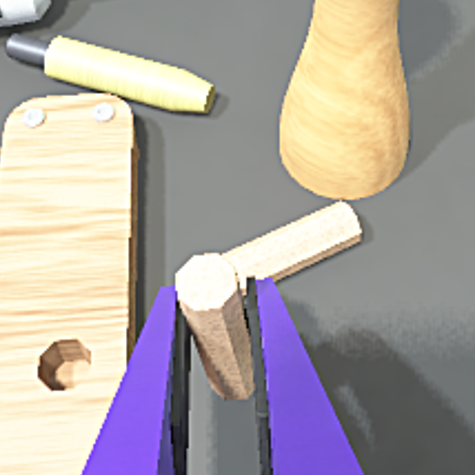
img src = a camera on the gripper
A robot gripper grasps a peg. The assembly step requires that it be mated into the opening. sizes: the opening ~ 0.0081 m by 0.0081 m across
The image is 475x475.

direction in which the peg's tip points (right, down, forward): [0.08, 0.67, 0.74]
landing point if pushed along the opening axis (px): (236, 387)
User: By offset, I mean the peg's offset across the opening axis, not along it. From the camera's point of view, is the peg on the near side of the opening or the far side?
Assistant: The near side.
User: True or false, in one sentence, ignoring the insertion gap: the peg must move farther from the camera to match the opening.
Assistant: True, it must move farther from the camera.
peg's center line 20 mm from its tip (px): (217, 317)
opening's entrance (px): (64, 364)
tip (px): (235, 375)
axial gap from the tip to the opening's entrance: 0.005 m
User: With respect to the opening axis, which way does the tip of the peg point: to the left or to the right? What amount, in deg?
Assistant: right, 5.0 deg
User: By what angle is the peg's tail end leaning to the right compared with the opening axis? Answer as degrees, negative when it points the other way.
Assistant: -5.0
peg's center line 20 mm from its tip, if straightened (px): (231, 316)
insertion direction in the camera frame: [-0.01, 0.68, 0.73]
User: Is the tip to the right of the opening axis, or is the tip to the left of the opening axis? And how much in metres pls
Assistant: right, 0.024 m
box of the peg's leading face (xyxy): [210, 350, 260, 401]
